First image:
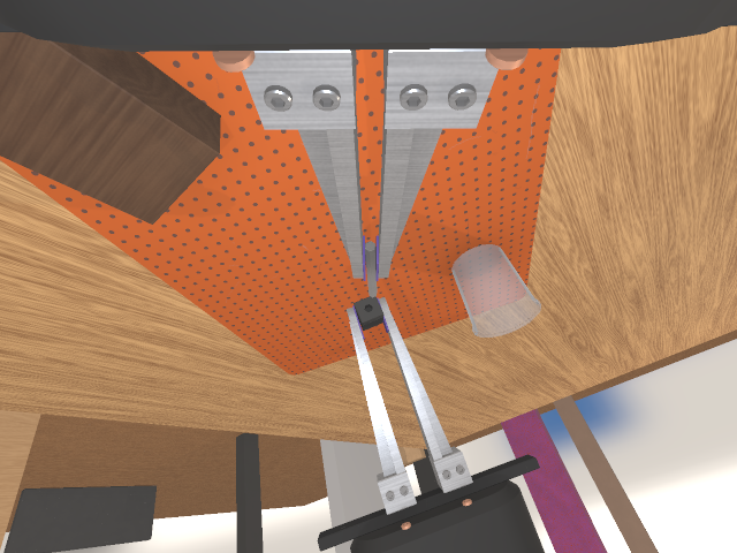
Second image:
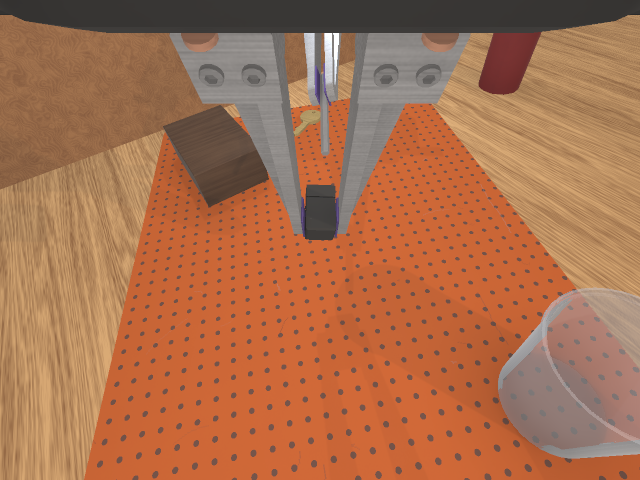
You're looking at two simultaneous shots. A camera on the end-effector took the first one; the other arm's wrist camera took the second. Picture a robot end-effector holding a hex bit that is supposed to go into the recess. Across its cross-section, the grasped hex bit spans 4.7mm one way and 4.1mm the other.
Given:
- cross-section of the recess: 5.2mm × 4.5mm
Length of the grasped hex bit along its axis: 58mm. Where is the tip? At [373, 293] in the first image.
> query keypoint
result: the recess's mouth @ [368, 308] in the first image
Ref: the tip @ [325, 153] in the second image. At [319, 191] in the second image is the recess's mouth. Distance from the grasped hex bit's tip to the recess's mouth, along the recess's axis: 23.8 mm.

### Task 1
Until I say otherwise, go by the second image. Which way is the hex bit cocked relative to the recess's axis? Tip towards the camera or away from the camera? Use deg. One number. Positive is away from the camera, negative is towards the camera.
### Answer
-1

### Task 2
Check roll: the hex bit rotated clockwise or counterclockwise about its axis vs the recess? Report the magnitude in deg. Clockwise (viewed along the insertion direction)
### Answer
Can't tell exactly from this view: somewhere between 16 deg clockwise and 20 deg counterclockwise. A closer look or another angle would help.
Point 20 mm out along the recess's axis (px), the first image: [367, 298]
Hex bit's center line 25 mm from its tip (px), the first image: [372, 276]
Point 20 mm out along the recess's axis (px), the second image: [319, 158]
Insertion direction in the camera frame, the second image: [0.01, 0.92, -0.38]
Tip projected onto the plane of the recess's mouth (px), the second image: [325, 192]
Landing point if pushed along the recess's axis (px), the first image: [373, 305]
